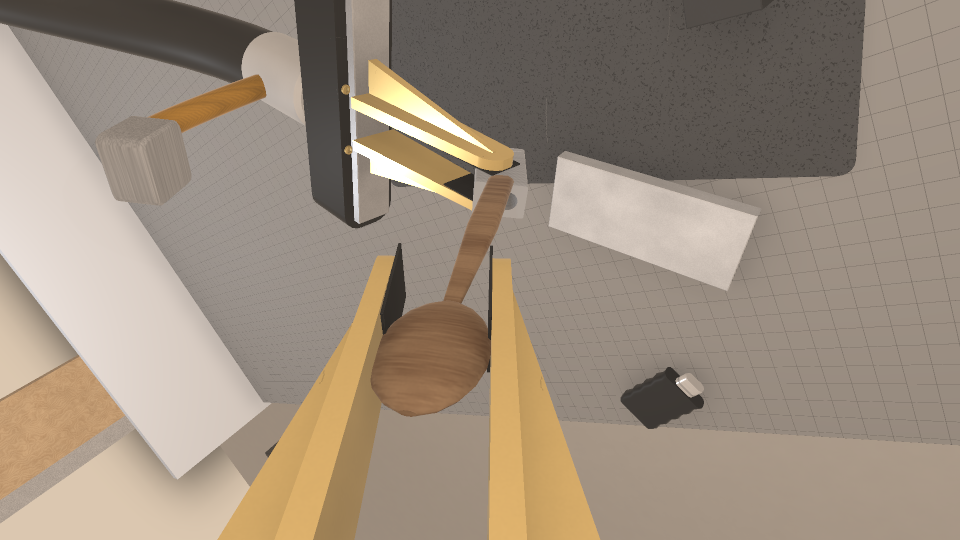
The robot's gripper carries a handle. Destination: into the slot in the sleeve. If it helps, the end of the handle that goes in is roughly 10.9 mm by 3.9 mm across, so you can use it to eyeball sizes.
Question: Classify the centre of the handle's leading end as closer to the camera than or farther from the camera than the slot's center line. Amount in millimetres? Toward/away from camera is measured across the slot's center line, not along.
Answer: Closer, 12.2 mm
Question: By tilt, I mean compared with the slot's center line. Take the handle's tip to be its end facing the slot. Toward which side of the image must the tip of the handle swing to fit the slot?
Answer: Left
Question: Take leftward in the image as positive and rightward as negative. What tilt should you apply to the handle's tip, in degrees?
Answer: 8°
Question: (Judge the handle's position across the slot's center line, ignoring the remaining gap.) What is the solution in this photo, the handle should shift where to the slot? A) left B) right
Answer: A
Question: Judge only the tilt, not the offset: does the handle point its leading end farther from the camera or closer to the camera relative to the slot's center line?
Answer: Farther
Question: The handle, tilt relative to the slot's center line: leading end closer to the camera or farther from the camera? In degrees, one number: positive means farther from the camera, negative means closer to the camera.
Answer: +6
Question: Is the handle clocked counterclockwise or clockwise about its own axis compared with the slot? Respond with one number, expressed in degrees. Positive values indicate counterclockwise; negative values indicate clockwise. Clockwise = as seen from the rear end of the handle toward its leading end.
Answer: +5
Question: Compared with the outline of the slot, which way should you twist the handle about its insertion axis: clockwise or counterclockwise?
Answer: Twist it clockwise.
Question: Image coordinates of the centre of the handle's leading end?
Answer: [502, 177]
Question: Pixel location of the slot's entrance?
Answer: [499, 200]
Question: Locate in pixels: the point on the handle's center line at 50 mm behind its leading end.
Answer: [482, 227]
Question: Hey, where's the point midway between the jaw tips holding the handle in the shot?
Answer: [446, 271]
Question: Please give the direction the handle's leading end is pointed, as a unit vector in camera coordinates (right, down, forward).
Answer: [0.17, -0.49, 0.85]
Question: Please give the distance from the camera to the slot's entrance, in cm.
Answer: 24.2 cm
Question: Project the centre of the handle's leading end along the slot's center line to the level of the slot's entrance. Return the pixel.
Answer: [502, 175]
